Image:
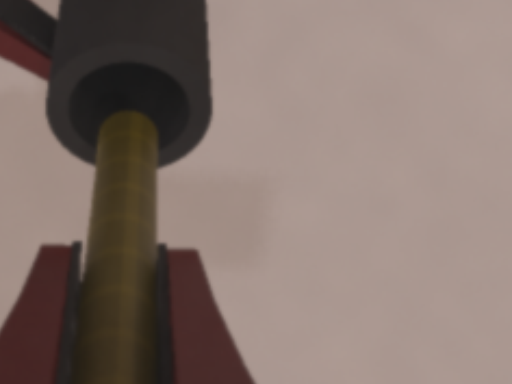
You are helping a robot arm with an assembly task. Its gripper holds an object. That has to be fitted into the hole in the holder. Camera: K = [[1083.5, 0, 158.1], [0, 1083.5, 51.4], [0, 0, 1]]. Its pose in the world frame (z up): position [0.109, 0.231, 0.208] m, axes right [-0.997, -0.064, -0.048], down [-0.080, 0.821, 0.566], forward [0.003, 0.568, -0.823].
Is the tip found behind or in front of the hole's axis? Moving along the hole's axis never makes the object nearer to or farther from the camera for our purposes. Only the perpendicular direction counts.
behind
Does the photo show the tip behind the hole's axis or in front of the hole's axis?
behind
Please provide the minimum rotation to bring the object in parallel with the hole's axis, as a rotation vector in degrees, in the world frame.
[-15, -1, -1]
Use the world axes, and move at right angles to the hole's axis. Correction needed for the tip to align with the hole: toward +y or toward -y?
-y
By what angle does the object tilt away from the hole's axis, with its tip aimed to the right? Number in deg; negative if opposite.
1
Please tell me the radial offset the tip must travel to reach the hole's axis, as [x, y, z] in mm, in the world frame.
[0.1, -1.8, 0.1]
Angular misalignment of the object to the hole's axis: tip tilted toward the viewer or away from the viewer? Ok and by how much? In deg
away, 15°
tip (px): (128, 137)
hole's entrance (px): (128, 110)
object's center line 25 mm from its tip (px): (123, 224)
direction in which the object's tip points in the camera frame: [0.00, -0.36, 0.93]
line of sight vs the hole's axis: 39°
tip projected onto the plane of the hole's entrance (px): (129, 120)
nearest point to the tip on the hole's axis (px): (128, 128)
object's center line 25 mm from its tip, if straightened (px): (123, 267)
